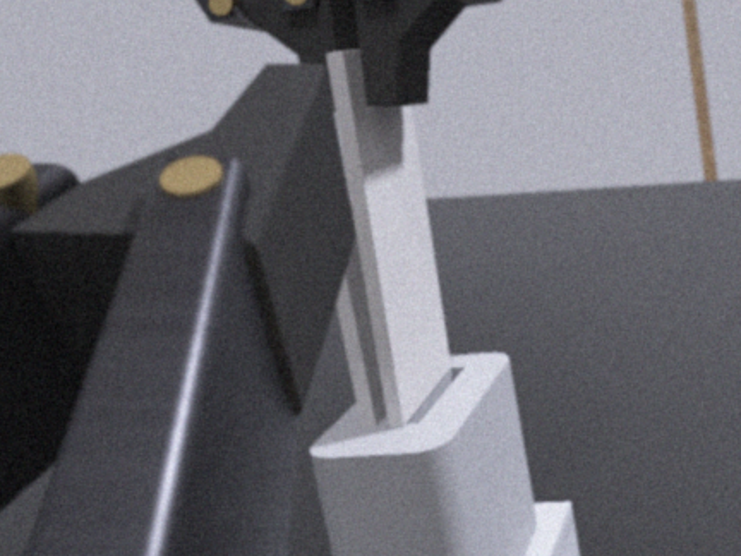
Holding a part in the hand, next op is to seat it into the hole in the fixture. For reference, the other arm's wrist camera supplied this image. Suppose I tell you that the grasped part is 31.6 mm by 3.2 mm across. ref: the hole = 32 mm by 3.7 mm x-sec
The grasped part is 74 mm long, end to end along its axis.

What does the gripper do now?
Move the part 0.0030 m to the right. Then guide it straight in.
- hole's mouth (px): (436, 393)
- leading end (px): (422, 395)
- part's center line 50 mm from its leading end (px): (386, 168)
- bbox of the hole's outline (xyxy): [402, 366, 465, 424]
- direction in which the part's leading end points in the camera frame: [0.12, 0.97, 0.20]
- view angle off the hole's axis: 71°
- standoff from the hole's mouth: 0.0004 m
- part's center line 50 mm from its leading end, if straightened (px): (378, 168)
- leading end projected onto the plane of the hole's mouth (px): (422, 397)
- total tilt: 2°
